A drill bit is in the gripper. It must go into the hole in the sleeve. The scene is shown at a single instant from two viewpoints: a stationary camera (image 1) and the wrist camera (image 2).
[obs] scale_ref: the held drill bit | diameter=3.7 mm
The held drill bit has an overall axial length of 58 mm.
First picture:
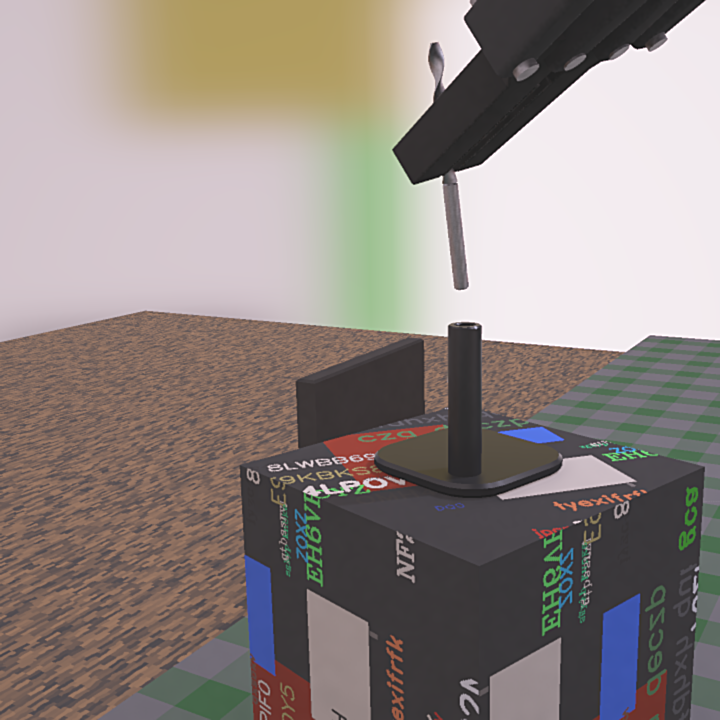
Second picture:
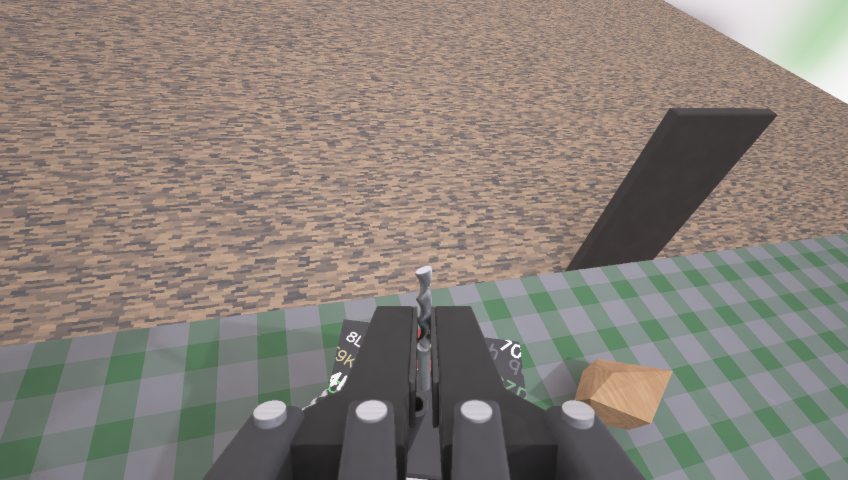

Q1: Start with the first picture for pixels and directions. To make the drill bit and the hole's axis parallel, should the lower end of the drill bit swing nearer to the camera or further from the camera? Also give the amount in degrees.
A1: 7° nearer
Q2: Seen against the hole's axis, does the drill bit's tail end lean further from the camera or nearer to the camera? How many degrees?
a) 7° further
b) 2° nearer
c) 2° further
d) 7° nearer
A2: d
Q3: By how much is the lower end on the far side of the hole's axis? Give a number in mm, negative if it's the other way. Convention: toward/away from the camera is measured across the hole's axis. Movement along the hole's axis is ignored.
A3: 2.2
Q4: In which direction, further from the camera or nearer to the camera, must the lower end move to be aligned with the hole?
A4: nearer
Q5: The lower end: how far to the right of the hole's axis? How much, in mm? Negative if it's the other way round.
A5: -0.8
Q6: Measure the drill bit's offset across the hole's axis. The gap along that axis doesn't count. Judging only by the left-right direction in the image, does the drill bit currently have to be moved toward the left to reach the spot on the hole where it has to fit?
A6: No
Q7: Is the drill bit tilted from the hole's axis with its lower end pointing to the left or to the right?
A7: right
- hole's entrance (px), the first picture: (464, 324)
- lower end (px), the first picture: (461, 288)
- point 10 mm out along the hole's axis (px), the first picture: (464, 283)
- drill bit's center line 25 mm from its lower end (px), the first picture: (450, 186)
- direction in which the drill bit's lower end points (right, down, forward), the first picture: [0.14, 0.94, 0.32]
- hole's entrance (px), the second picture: (415, 403)
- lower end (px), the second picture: (423, 386)
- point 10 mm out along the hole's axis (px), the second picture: (420, 390)
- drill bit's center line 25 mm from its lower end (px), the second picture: (423, 346)
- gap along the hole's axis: 8.5 mm
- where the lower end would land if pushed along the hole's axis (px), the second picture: (419, 397)
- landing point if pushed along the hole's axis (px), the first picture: (461, 322)
